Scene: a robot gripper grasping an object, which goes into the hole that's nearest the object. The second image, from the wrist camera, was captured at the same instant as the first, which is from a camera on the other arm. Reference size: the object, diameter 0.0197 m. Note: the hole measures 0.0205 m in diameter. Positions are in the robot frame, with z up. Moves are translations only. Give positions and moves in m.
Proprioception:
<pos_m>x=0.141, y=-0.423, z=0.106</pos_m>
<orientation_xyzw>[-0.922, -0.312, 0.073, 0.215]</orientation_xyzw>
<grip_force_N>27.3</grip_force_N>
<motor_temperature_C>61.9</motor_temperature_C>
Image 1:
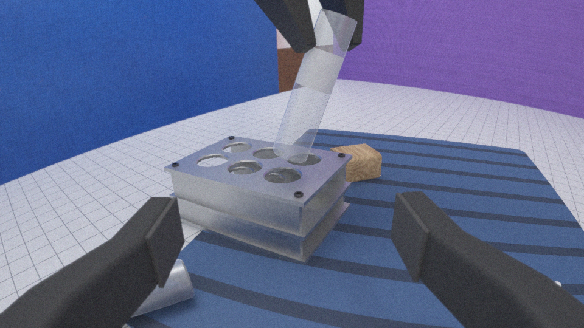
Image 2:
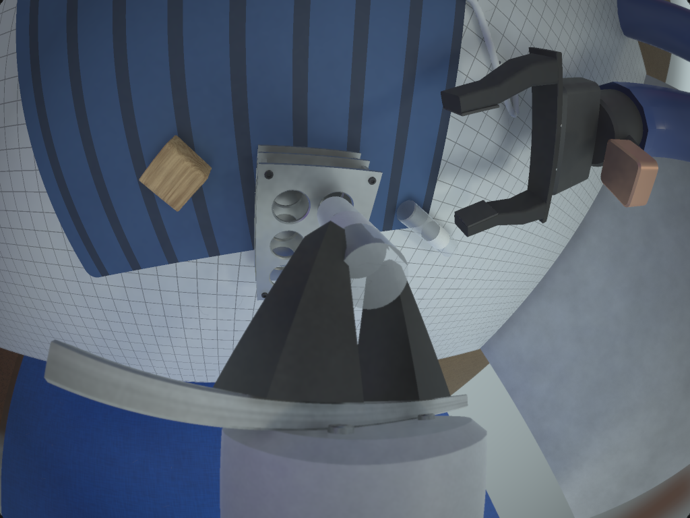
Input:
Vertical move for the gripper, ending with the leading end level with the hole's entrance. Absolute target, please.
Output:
x=0.141, y=-0.423, z=0.096

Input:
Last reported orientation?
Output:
[-0.922, -0.312, 0.073, 0.215]
